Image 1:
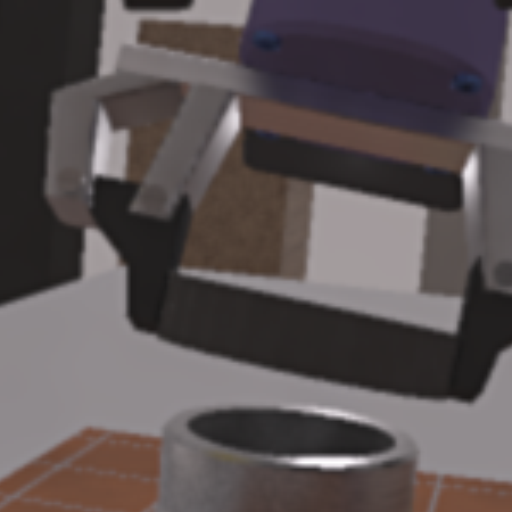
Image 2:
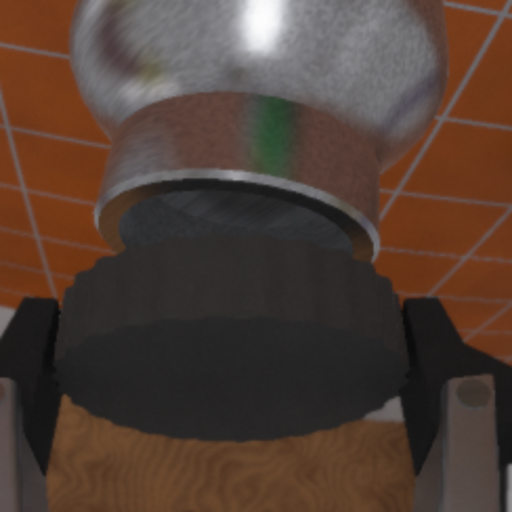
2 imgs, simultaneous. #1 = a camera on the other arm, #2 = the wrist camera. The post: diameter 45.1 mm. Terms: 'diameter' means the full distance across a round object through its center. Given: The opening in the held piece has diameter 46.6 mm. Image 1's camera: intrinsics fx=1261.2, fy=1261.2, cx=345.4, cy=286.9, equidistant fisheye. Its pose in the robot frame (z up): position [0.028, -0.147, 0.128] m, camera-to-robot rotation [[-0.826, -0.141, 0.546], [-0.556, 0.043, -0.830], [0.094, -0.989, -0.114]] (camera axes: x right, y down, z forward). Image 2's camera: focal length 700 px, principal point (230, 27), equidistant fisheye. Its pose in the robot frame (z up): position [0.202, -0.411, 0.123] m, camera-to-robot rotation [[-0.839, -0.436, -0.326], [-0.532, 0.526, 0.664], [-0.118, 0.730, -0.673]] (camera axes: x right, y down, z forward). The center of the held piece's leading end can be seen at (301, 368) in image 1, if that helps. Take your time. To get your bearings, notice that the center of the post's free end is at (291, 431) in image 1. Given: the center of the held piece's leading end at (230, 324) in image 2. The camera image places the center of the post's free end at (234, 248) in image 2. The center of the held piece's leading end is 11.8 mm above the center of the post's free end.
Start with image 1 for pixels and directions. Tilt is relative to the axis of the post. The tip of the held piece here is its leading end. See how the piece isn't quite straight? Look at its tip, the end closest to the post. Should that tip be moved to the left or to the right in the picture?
Right

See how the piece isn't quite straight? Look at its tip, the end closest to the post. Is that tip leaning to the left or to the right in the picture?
Left

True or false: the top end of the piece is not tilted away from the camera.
False

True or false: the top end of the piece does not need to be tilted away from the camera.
True

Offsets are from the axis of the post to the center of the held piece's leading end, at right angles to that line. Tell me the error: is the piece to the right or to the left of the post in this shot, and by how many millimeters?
To the right, 0.7 millimeters

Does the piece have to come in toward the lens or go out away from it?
out
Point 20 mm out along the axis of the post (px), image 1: (301, 319)
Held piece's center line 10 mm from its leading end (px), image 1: (313, 312)
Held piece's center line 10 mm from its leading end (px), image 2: (230, 384)
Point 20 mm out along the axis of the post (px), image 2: (218, 370)
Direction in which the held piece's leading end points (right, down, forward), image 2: [0.00, -0.63, 0.77]
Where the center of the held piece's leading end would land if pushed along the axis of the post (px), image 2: (239, 255)
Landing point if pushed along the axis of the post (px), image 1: (295, 435)

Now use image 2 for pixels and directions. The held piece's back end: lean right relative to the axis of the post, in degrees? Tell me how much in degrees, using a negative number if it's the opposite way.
6
